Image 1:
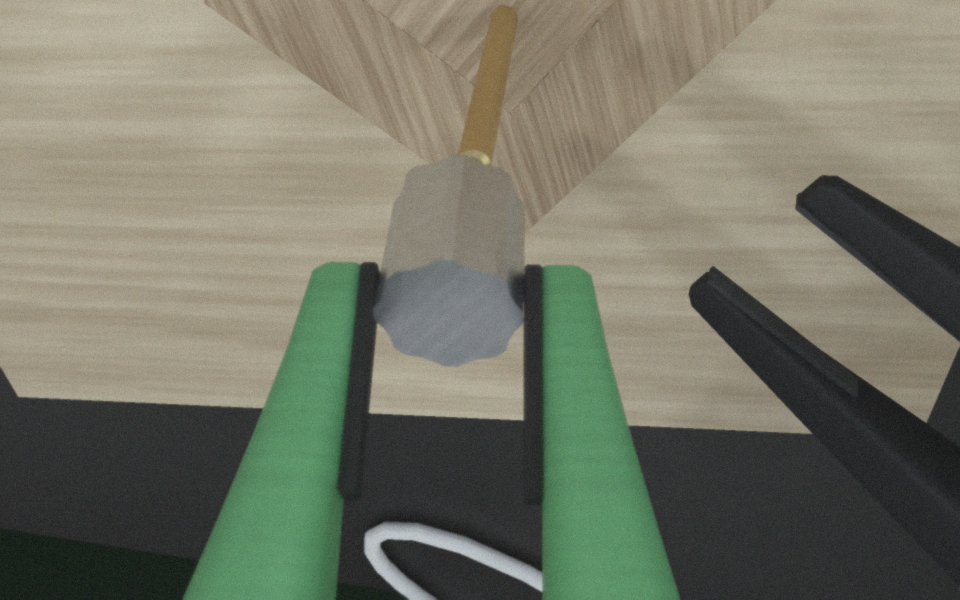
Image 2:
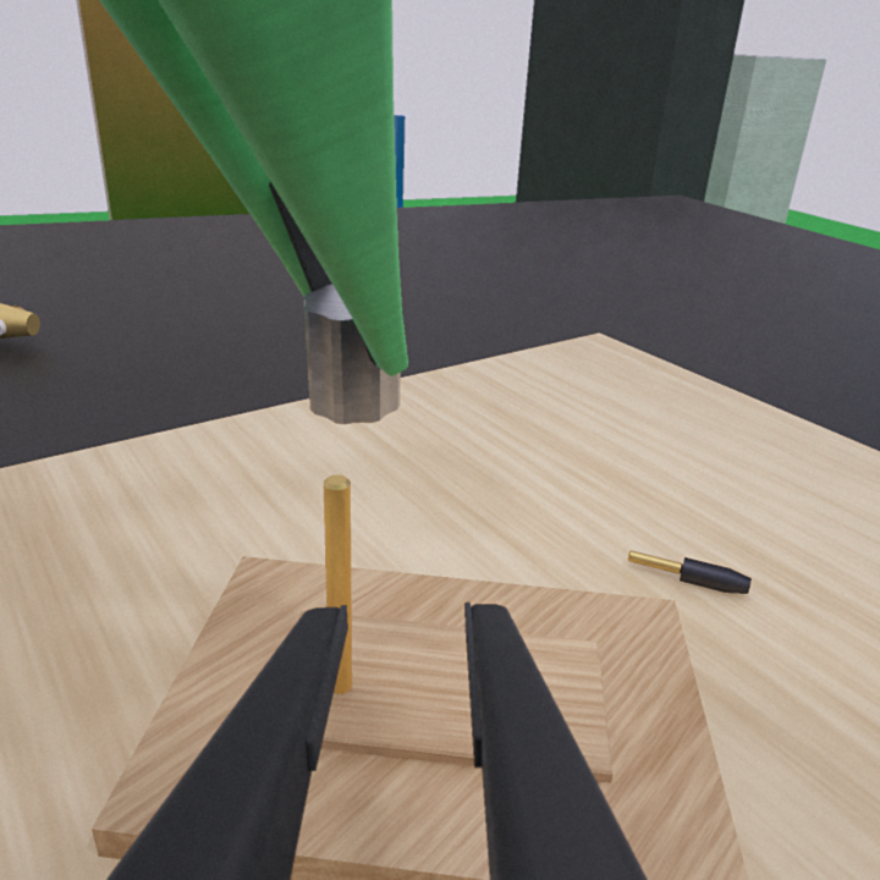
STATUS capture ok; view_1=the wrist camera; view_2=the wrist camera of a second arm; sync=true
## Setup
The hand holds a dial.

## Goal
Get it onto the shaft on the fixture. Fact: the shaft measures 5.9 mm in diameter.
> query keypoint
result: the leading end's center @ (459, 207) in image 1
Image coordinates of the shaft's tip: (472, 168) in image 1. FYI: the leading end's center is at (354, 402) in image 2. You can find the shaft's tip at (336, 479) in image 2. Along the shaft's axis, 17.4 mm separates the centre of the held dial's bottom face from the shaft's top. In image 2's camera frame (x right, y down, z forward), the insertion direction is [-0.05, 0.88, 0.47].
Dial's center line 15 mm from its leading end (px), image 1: (452, 277)
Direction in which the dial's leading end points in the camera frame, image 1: [0.05, -0.69, 0.72]
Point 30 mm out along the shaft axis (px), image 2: (334, 347)
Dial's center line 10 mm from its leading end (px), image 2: (353, 358)
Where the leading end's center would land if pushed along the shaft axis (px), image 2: (354, 475)
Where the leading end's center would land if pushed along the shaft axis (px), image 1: (473, 145)
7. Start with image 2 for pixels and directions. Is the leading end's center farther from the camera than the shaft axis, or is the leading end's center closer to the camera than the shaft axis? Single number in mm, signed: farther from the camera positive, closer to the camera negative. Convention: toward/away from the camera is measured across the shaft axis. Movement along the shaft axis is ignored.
+1.7
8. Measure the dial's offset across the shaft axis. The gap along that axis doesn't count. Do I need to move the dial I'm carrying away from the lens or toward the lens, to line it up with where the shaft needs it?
I need to move it toward the lens.
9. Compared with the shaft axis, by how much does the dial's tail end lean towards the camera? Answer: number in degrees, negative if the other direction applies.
+4.3
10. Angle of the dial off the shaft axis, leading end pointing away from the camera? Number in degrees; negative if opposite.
+4.3
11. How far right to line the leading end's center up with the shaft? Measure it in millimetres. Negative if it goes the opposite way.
-3.9
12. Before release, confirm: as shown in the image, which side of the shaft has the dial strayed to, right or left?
Right
